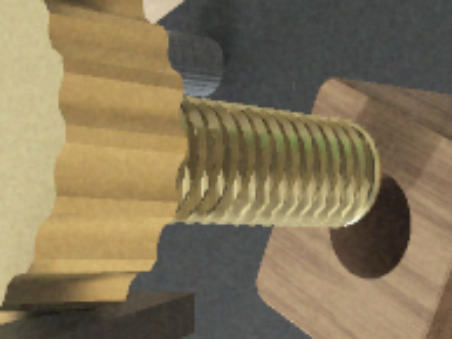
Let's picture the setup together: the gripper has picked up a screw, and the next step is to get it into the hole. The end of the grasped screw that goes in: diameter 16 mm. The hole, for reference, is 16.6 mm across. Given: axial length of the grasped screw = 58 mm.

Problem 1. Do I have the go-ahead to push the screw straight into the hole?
Not yet. Shift the screw 7.4 mm toward the bottom of the picture. Then push it straight in.
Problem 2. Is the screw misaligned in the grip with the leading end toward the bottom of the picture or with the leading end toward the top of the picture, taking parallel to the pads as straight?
down
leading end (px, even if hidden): (343, 173)
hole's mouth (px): (368, 224)
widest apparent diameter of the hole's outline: 110 px
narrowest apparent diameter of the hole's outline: 82 px
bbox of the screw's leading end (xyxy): [308, 124, 381, 223]
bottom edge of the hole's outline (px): (367, 279)
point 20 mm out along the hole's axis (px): (269, 224)
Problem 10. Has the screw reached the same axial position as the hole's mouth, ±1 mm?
no
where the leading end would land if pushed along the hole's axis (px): (370, 175)
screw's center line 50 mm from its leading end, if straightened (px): (27, 158)
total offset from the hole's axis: 7.4 mm
